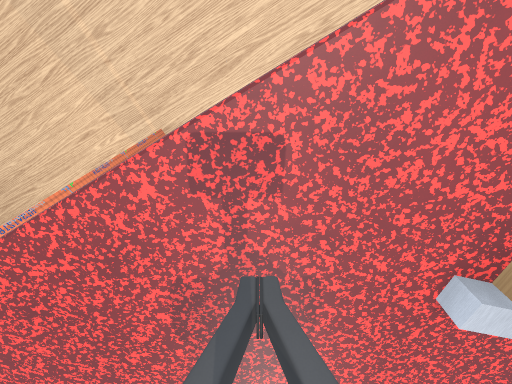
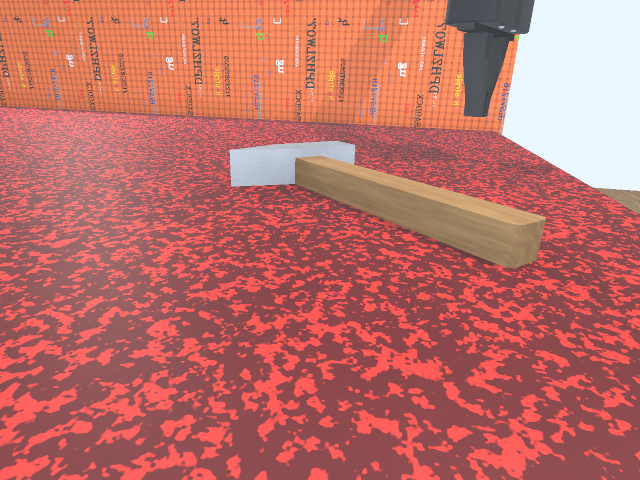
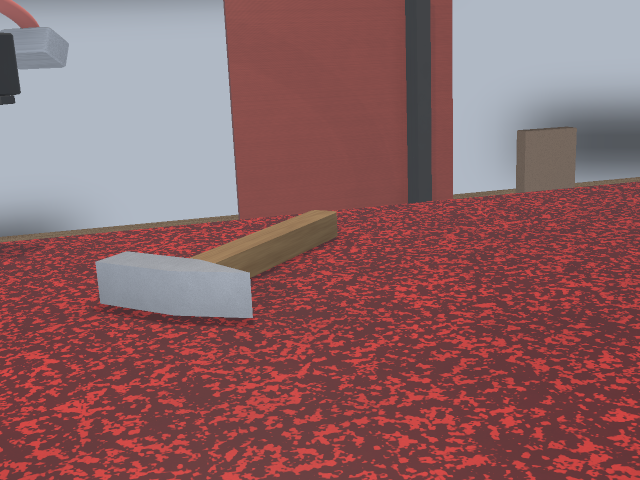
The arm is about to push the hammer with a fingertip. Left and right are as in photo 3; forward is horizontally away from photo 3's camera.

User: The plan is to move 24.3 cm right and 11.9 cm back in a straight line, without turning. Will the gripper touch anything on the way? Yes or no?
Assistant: No
